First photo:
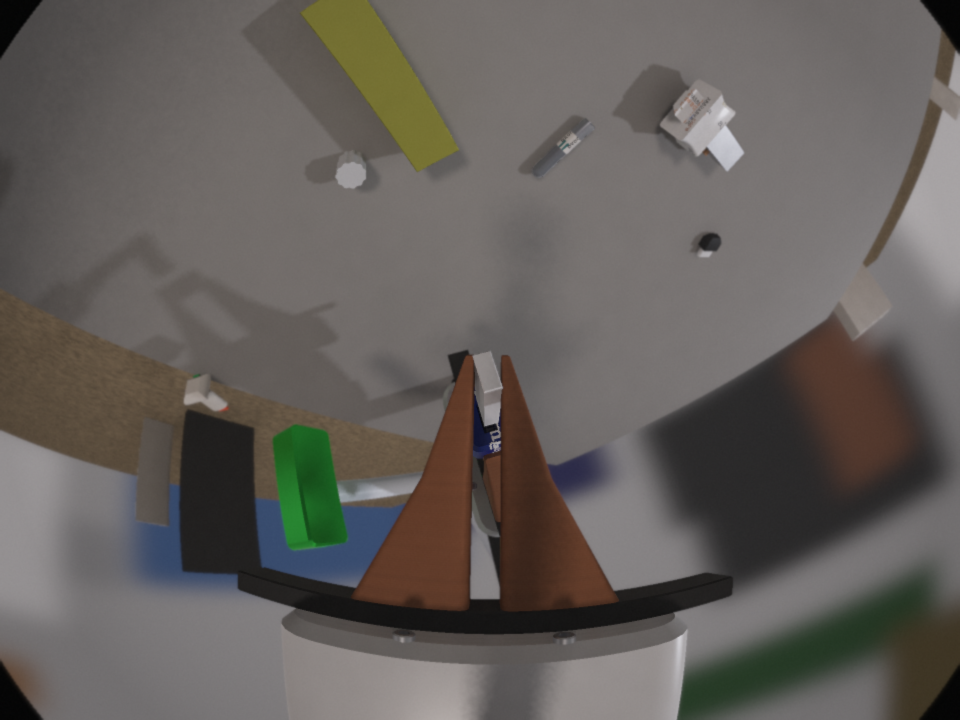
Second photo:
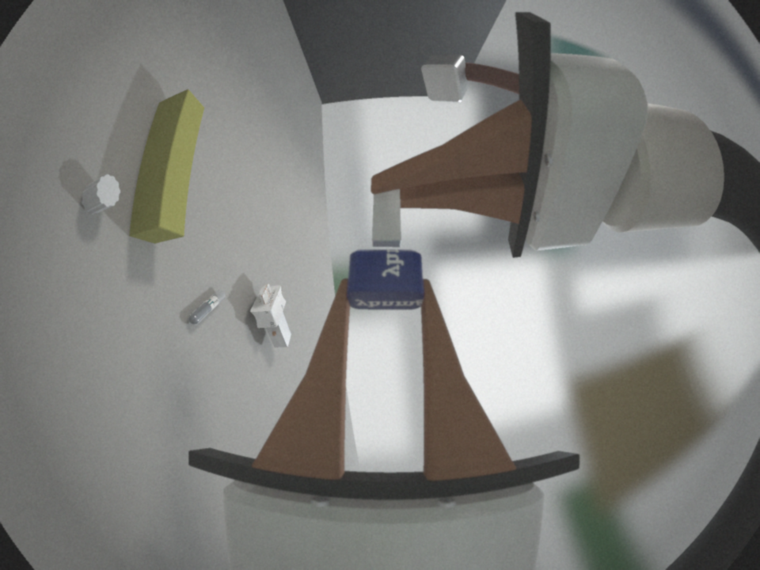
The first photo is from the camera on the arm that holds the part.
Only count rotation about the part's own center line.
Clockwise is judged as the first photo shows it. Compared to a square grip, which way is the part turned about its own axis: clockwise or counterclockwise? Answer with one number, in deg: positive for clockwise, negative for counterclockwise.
-17

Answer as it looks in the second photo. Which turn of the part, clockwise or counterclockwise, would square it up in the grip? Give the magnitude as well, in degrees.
17° counterclockwise

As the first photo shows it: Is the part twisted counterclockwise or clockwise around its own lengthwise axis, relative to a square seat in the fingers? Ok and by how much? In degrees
17° counterclockwise
